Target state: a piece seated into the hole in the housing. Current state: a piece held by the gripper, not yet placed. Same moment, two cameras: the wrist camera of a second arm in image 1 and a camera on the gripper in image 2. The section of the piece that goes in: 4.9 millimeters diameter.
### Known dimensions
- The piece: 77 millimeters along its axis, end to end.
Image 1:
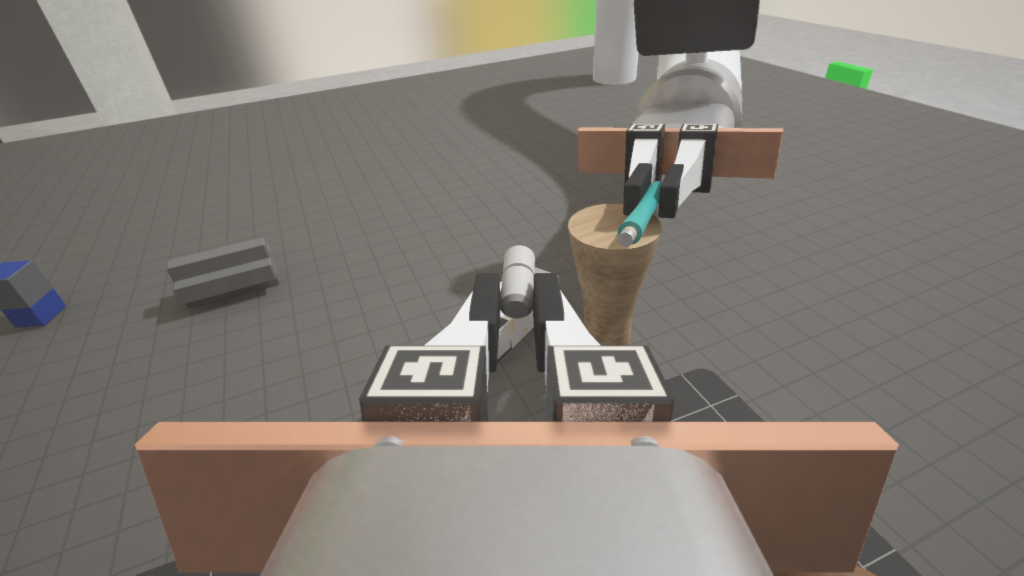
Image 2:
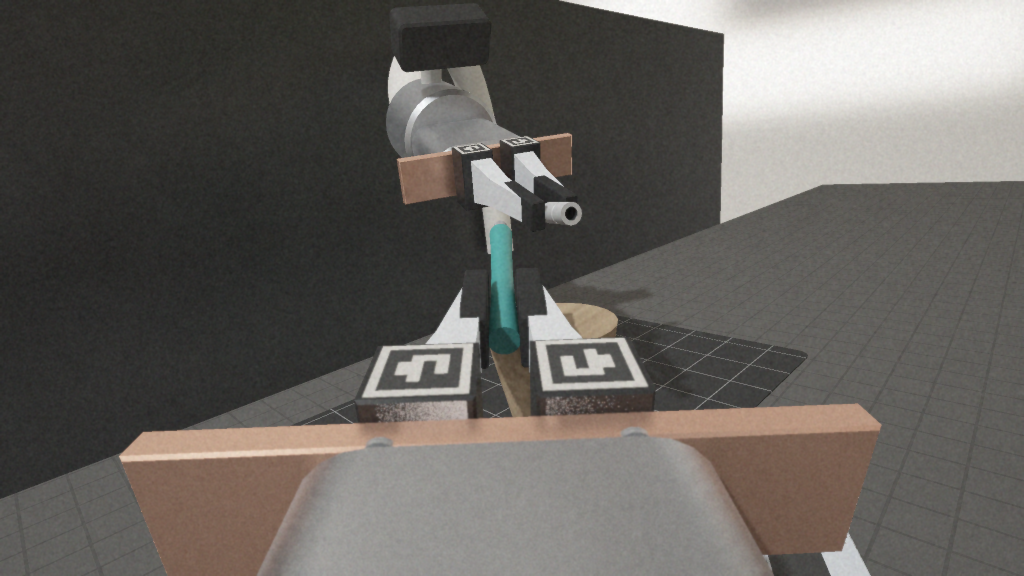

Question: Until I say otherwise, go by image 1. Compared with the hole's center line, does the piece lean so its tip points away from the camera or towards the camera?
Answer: towards

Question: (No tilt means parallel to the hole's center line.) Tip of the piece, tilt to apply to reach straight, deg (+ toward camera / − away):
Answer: -19°

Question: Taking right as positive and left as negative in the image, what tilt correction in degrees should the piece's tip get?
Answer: 17°

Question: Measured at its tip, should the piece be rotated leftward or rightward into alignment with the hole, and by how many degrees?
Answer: Rightward, 17°
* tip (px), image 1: [625, 239]
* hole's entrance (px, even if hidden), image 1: [519, 257]
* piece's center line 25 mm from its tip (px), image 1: [638, 219]
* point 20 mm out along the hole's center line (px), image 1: [522, 222]
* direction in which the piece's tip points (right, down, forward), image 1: [-0.36, 0.39, -0.85]
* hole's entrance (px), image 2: [571, 213]
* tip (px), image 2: [500, 226]
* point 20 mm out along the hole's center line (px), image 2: [593, 214]
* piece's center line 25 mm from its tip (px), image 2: [501, 253]
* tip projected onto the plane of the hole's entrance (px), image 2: [493, 225]
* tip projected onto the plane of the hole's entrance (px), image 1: [628, 257]

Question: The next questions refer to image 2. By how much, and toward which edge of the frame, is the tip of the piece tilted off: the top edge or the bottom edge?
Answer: 20° toward the top edge

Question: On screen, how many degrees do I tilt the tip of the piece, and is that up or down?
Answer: 20°, down

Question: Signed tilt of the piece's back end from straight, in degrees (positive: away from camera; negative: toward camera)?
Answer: -15°
